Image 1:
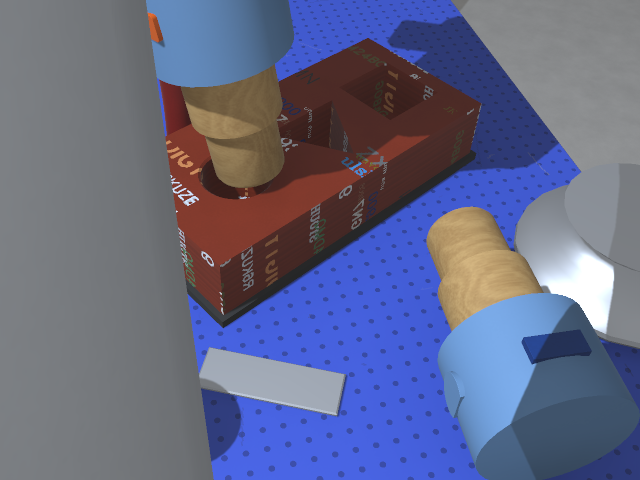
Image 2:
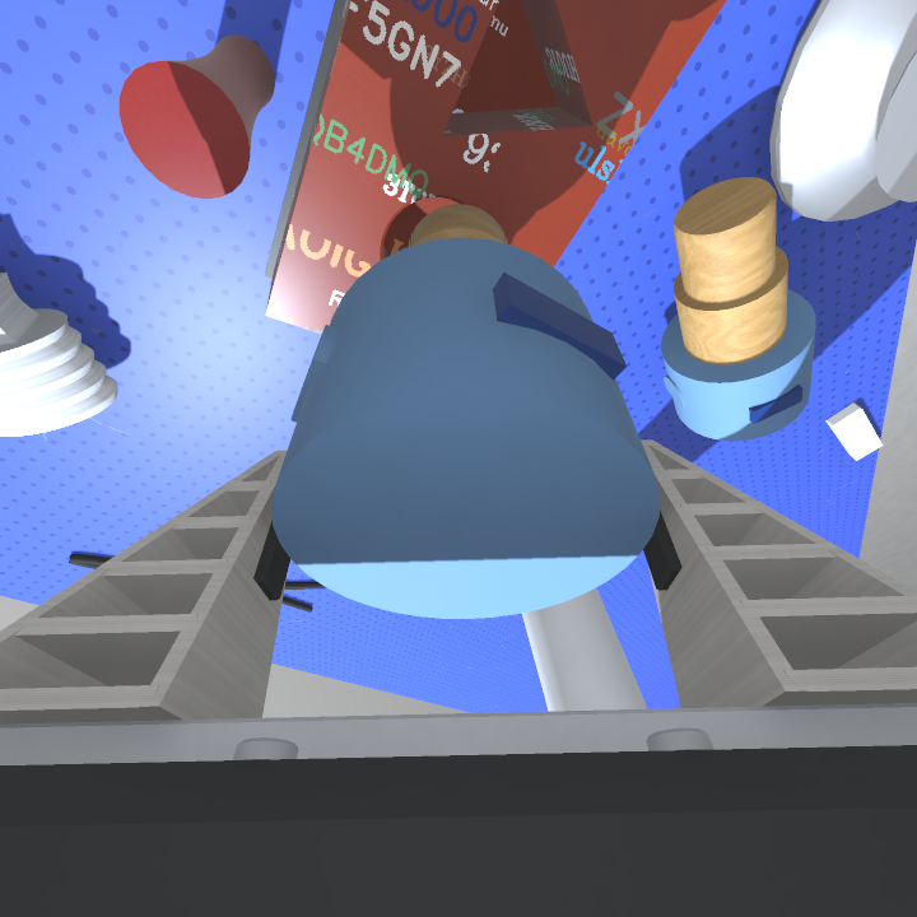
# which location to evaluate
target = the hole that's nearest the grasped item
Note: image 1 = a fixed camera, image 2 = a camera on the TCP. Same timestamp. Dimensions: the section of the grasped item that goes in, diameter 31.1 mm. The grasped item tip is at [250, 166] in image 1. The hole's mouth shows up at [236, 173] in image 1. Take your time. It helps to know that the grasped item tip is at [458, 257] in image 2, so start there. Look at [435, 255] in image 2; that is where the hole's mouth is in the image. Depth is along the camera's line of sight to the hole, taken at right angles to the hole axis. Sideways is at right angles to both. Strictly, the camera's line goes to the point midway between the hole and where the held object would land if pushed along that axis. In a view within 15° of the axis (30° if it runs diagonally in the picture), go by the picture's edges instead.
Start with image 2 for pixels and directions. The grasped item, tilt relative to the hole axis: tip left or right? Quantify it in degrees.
right, 10 degrees

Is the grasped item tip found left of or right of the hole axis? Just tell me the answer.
right

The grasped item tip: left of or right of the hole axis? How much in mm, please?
right, 6.3 mm

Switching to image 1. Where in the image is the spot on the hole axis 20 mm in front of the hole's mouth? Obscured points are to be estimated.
[235, 137]

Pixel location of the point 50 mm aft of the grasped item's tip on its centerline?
[225, 67]

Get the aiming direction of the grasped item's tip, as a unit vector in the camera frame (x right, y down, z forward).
[0.14, 0.71, 0.69]

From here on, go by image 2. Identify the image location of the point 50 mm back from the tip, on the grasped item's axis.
[460, 349]

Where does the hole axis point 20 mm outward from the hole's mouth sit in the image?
[446, 283]

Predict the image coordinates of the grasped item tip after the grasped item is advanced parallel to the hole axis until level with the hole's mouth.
[455, 250]

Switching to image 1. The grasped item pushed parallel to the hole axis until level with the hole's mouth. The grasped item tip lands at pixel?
[250, 175]
